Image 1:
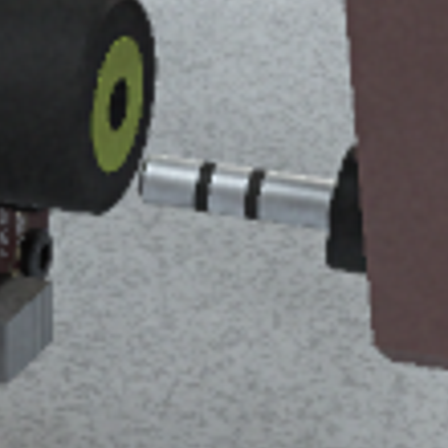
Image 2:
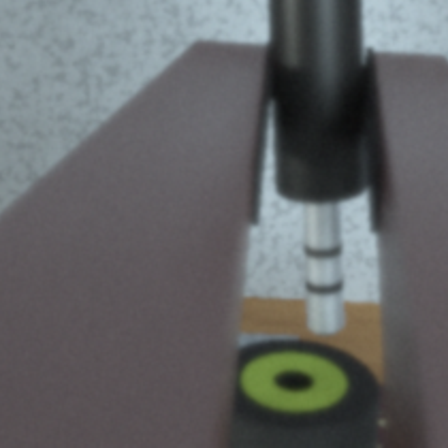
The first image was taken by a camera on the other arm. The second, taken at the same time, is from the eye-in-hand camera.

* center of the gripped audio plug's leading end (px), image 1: [142, 177]
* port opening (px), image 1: [117, 105]
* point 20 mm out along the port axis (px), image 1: [396, 137]
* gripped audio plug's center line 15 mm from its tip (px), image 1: [355, 209]
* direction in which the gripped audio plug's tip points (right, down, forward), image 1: [-0.91, -0.19, 0.36]
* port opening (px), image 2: [294, 381]
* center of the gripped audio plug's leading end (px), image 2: [325, 329]
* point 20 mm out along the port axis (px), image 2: [306, 177]
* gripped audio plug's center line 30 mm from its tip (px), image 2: [315, 18]
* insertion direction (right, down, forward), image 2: [-0.06, 0.98, 0.20]
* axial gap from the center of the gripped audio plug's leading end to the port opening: 3 mm
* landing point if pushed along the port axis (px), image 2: [323, 359]
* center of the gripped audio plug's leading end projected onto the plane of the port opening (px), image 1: [102, 172]
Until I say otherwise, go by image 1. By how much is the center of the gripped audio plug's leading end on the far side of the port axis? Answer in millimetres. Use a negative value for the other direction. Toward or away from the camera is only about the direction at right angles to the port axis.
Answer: -1
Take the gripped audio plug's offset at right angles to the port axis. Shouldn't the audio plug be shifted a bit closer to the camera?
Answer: No
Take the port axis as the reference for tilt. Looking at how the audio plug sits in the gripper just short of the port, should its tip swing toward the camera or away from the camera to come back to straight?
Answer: Its tip should swing 6° away from the camera.
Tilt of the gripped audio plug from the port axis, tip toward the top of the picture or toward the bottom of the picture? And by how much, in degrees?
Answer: up, 1 degree
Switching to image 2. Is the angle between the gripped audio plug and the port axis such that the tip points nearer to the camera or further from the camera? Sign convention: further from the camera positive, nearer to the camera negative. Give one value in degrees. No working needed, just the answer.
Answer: -3
